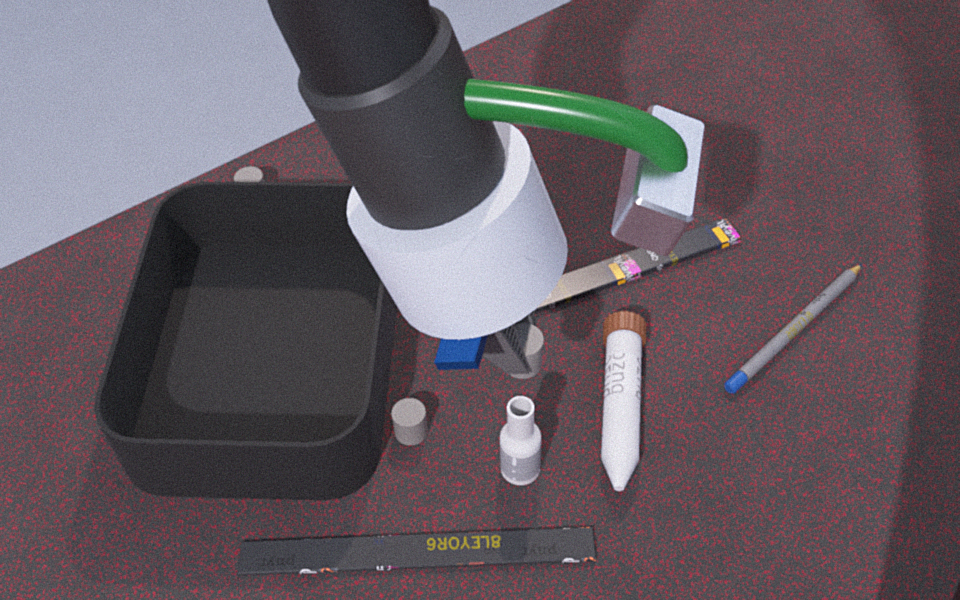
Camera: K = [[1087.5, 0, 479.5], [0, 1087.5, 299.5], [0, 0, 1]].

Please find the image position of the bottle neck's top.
(520, 407)
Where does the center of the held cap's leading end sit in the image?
(522, 362)
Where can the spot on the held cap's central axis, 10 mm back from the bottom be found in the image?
(522, 350)
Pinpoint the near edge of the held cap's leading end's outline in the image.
(522, 378)
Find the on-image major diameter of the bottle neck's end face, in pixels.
27
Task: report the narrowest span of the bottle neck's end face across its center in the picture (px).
23
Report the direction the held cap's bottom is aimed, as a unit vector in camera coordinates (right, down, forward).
[0.00, 0.60, 0.80]
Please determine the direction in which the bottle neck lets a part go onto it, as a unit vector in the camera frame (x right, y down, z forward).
[0.03, 0.62, 0.78]
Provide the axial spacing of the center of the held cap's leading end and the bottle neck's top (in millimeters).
36
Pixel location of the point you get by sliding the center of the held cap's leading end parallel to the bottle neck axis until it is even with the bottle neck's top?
(522, 406)
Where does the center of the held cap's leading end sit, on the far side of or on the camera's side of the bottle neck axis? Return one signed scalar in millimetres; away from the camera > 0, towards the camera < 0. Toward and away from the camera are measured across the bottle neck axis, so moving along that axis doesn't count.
1
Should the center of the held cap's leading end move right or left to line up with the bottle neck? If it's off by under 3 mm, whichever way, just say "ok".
ok
